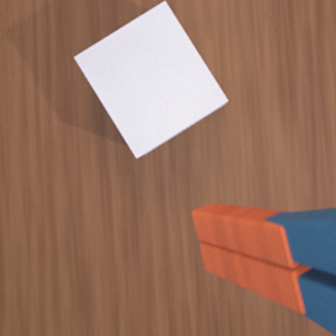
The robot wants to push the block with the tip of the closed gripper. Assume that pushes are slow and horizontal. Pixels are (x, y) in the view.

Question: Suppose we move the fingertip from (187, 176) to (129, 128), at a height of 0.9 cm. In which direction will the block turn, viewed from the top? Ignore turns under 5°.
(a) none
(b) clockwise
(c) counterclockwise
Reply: b

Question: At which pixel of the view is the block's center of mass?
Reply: (155, 83)
